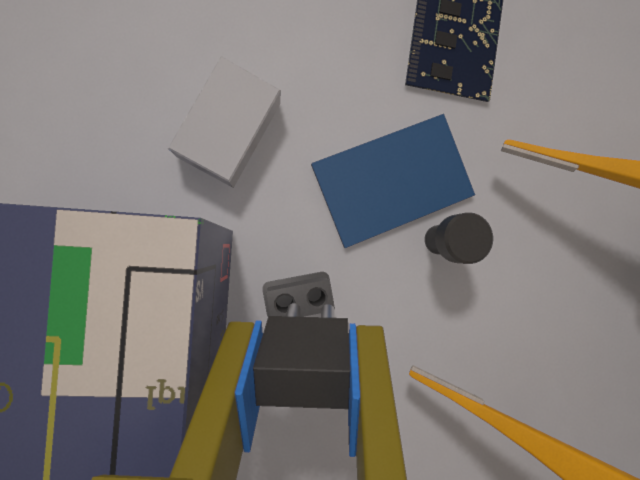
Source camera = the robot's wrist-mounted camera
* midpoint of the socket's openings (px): (301, 301)
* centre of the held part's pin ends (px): (311, 309)
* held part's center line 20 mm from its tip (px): (306, 345)
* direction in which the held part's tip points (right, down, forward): [0.04, -0.37, 0.93]
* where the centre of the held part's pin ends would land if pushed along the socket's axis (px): (309, 307)
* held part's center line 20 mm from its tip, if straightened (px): (317, 320)

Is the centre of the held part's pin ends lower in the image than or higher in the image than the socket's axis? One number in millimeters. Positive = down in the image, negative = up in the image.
2

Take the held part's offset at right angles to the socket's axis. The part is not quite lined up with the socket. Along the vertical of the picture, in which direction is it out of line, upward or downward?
Downward

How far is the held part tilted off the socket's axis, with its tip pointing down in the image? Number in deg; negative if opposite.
-23

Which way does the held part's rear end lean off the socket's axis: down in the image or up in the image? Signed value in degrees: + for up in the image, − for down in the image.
-23

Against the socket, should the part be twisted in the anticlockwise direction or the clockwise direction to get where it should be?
anticlockwise

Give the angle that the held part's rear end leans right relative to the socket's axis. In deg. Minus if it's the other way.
-9
